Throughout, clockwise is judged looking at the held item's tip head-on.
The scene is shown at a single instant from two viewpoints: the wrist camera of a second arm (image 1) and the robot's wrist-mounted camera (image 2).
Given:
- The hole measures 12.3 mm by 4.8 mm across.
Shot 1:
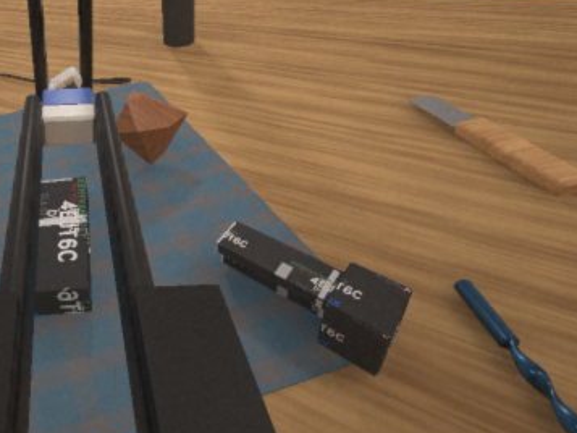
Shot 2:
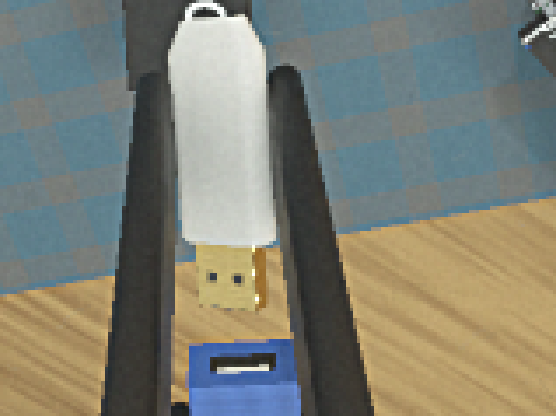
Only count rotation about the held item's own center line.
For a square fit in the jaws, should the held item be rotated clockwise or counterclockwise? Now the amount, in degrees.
Clockwise, 31.0°
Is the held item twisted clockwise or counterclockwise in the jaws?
Counterclockwise
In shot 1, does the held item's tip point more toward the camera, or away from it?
Toward
